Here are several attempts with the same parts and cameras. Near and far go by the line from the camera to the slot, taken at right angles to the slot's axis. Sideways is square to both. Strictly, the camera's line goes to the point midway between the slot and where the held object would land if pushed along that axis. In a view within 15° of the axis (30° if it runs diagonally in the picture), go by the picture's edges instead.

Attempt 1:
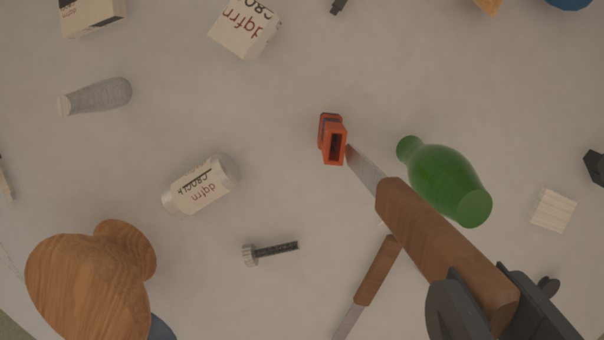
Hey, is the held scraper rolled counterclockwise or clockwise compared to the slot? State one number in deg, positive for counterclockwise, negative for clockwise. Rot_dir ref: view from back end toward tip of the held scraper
+6
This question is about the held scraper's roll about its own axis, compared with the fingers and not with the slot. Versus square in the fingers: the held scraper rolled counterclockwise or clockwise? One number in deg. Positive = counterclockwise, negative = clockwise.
0
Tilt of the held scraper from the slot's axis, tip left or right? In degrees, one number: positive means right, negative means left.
-7

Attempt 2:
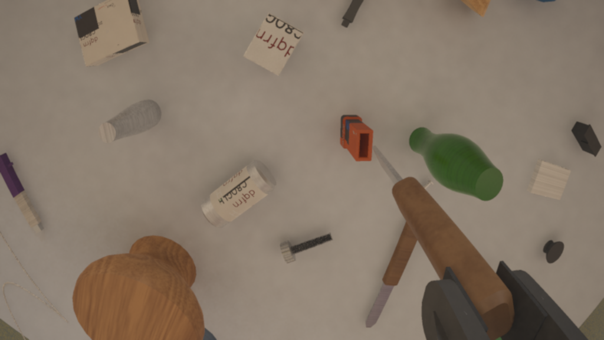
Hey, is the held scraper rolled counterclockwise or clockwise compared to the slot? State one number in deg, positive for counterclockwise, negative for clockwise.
+29
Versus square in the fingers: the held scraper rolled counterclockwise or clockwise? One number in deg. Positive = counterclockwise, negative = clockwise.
+29
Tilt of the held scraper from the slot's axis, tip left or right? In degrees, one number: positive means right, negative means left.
+4

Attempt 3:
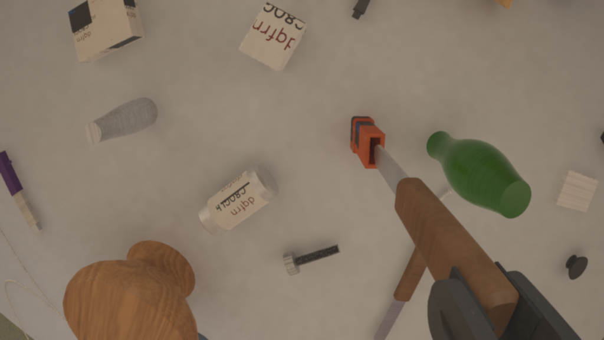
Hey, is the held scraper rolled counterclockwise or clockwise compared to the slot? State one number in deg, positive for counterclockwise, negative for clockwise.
0
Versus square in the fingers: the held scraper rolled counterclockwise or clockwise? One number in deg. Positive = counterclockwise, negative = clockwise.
0
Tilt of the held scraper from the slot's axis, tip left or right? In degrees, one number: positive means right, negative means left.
0

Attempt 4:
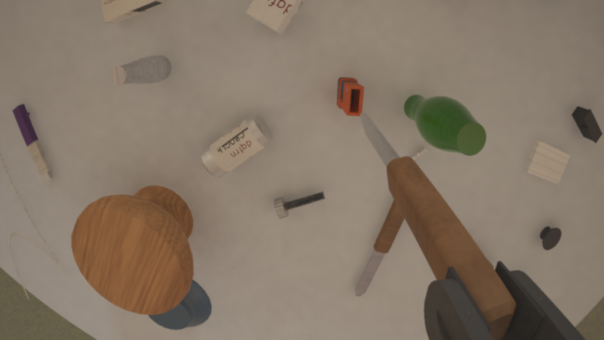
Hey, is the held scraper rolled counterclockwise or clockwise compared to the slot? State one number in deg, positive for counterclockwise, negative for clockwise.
+17
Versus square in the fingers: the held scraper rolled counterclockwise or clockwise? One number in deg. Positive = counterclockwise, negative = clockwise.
+14
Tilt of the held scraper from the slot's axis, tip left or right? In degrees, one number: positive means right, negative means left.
-4

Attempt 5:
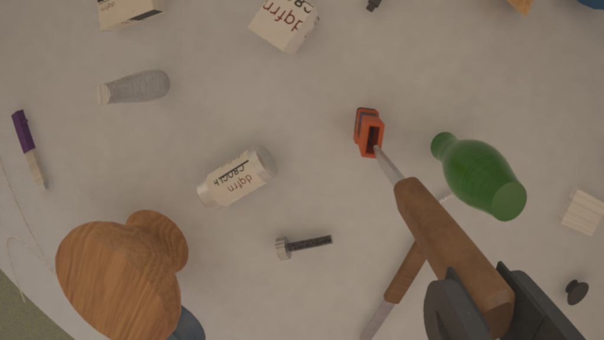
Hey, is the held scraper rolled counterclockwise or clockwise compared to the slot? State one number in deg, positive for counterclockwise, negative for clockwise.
+24
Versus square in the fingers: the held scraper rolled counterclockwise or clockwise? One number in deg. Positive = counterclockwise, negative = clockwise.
+19
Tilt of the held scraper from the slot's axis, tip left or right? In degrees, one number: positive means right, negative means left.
-4

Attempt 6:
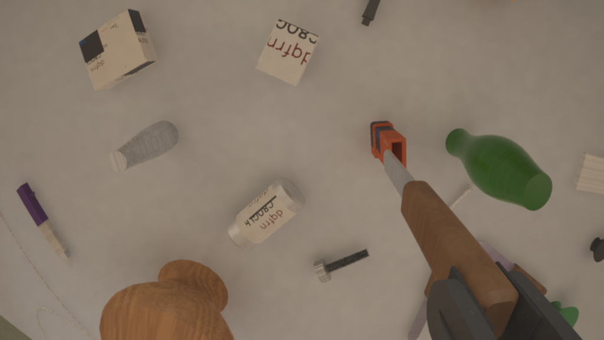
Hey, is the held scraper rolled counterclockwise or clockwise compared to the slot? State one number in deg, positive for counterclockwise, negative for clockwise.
-6
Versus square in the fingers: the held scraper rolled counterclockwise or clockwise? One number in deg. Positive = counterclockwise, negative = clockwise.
0
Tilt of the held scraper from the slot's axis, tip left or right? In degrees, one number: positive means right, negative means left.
+1

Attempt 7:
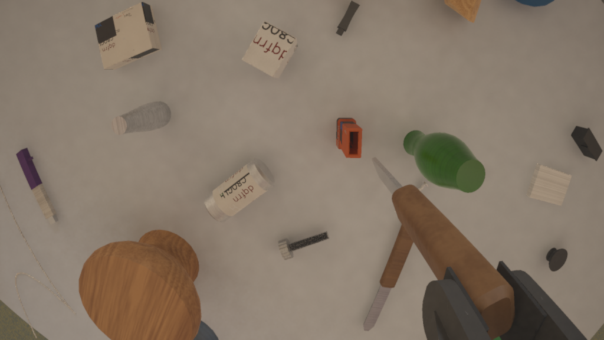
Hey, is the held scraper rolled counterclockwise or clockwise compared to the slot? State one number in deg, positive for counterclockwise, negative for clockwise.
+24
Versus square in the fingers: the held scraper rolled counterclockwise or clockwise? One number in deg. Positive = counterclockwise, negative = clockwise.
+24
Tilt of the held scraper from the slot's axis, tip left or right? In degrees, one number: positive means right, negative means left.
0
